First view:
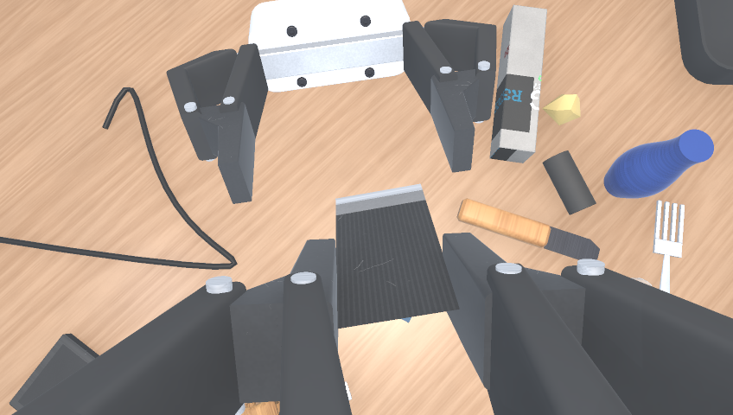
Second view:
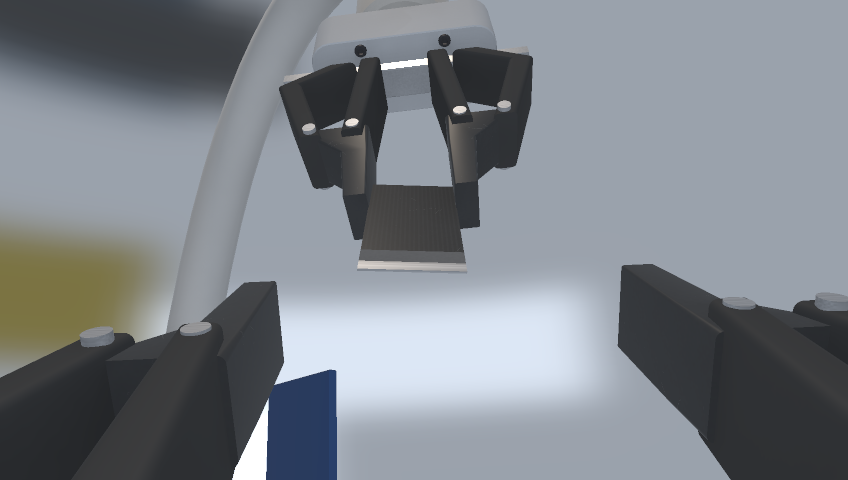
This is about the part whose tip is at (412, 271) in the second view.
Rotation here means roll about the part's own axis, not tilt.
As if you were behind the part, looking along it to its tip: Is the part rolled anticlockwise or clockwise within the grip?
anticlockwise
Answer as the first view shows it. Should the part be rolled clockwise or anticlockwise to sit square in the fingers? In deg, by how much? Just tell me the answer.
clockwise, 8.6°
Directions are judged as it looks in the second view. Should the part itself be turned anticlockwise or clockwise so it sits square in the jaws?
anticlockwise
